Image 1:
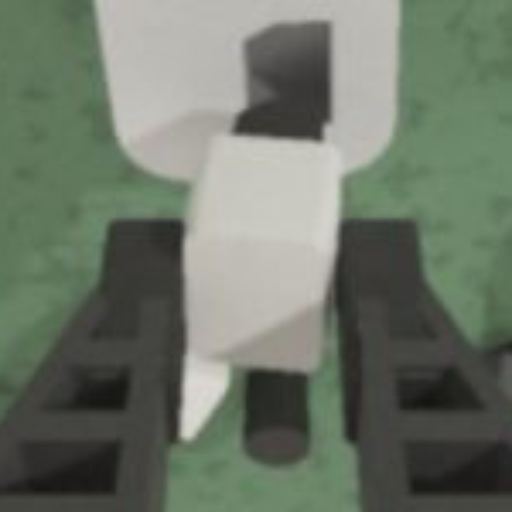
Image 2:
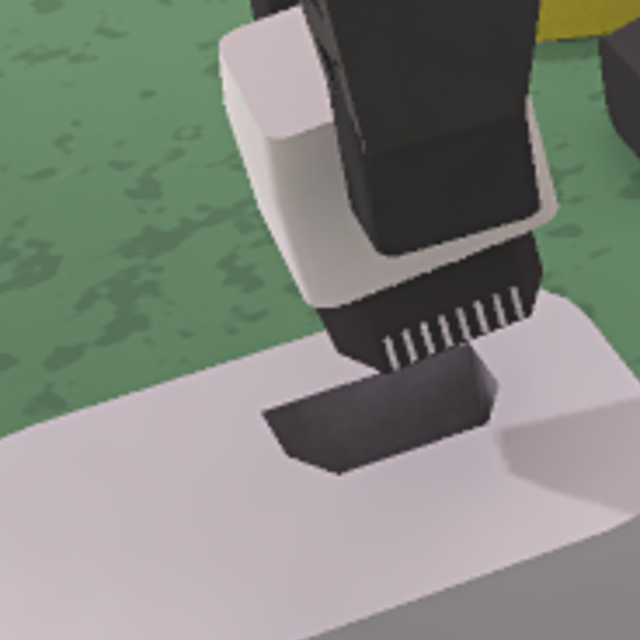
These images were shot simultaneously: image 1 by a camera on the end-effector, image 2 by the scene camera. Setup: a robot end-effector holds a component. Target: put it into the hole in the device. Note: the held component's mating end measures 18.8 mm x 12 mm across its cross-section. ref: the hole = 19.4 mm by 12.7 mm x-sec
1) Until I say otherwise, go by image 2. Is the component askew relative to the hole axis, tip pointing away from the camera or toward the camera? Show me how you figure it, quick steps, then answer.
Tip at (437, 305)
10 mm back along its center line: (411, 218)
If it were straight, that would be at (419, 206)
The difference has a component of 8.6 px toward the camera
At about 6.17 px/mm, that's 8.6 / 6.17 = 1.4 mm
Its tail end leans asin(1.4 / 10) = 8° that way, so its tip points away from the camera
So: Away
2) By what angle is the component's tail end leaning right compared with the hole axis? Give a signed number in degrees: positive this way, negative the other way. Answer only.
-5
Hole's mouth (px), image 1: (288, 76)
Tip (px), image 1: (280, 153)
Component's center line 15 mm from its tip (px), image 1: (267, 226)
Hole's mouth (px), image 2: (389, 412)
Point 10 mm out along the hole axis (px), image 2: (371, 316)
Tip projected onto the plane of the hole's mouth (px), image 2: (454, 401)
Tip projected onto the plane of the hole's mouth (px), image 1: (279, 105)
